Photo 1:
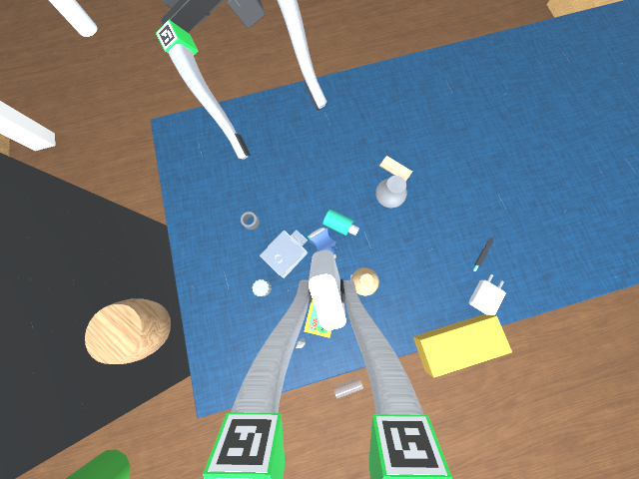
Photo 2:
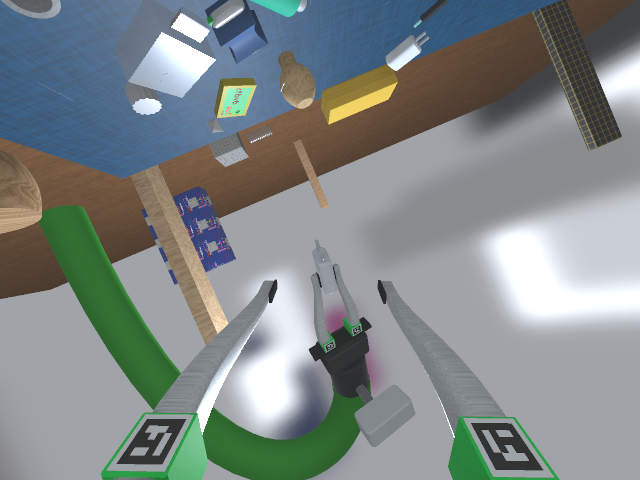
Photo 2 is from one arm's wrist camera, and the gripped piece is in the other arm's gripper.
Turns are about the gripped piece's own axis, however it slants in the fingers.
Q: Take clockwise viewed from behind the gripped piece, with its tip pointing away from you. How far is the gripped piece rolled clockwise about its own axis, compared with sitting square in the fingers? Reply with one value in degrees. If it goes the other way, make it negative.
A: -14
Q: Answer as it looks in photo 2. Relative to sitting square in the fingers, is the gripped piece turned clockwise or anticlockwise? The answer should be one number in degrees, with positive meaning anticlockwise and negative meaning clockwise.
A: -14
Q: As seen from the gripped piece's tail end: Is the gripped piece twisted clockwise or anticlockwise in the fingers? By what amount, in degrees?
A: anticlockwise, 14 degrees
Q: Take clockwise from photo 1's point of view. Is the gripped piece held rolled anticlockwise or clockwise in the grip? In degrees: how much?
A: anticlockwise, 14 degrees
